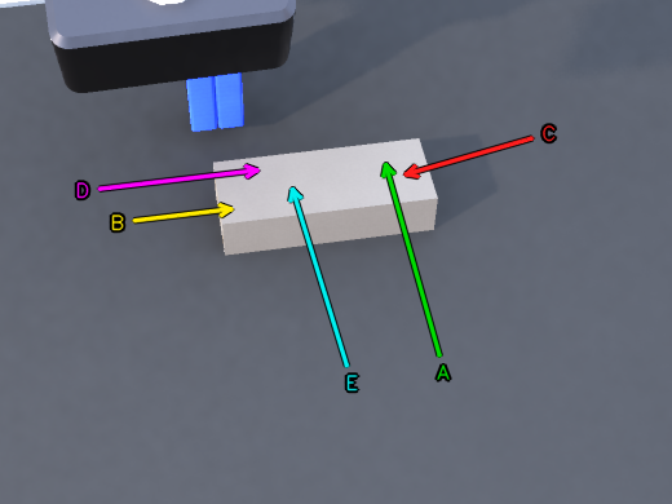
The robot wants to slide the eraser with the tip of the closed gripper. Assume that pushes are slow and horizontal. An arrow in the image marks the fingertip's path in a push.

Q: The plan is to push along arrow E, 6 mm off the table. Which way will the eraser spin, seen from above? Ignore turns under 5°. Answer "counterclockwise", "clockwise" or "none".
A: clockwise
